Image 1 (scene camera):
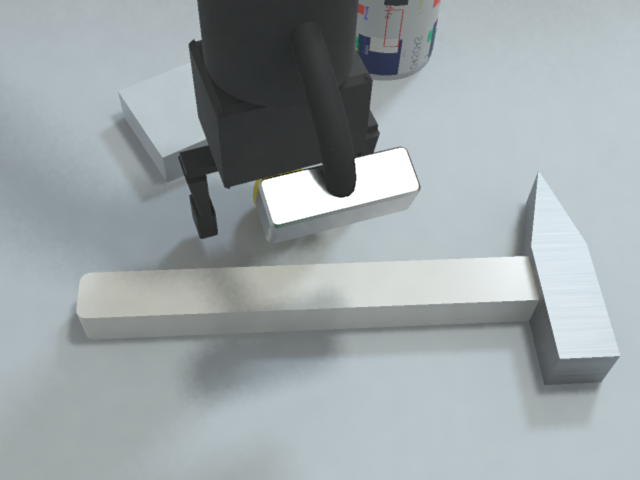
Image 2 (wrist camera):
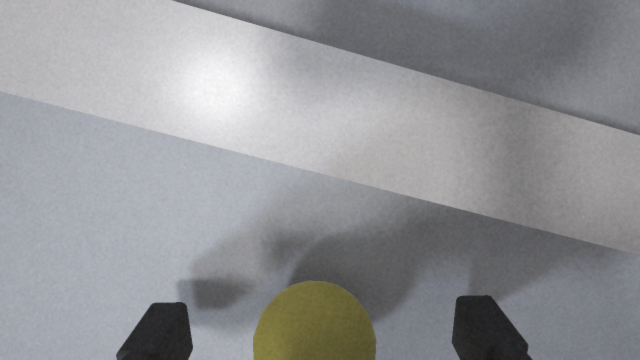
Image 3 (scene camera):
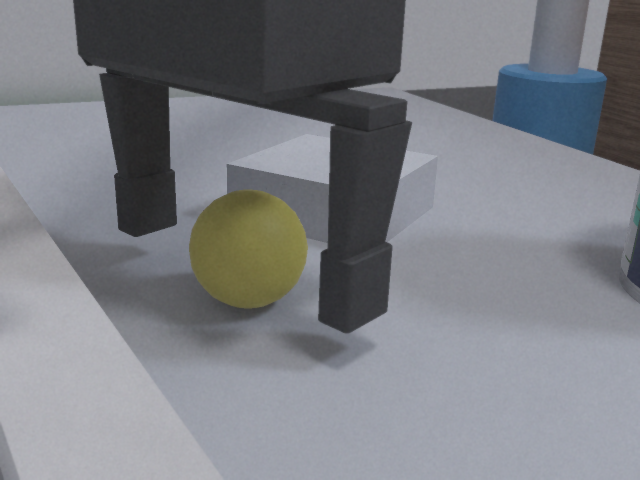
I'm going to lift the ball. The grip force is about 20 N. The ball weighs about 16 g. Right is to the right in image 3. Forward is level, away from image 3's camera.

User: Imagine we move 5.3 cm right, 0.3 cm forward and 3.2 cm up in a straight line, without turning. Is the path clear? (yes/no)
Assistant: yes
